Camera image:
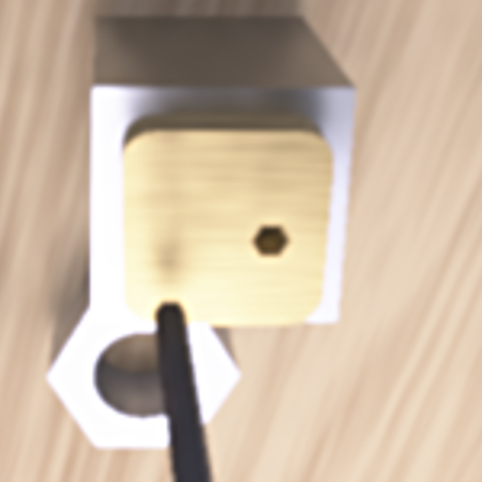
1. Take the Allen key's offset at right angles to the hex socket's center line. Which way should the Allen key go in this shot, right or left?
It should go right.
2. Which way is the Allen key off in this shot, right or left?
It's off to the left.
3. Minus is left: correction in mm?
20 mm
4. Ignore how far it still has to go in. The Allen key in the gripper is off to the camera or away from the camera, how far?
Away from the camera, 6 mm.
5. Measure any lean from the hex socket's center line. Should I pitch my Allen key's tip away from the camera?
Yes.
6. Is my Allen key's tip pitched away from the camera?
No.
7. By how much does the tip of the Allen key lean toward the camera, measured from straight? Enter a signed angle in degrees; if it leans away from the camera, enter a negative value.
11.0°
